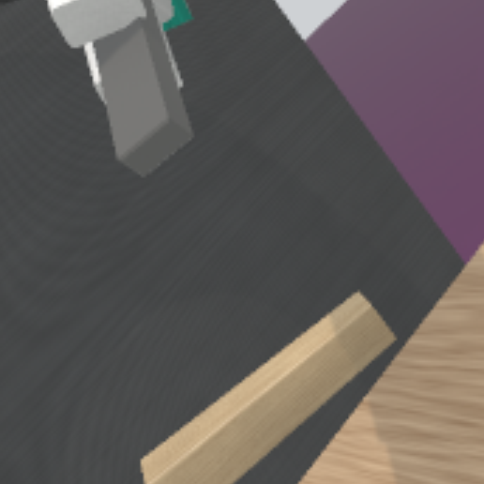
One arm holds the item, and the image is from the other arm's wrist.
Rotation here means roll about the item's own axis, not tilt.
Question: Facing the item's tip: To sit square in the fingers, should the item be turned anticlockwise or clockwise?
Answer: clockwise
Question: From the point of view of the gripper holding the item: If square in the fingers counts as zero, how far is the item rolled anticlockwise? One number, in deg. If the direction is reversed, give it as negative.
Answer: -21
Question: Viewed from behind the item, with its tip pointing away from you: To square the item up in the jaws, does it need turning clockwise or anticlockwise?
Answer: anticlockwise
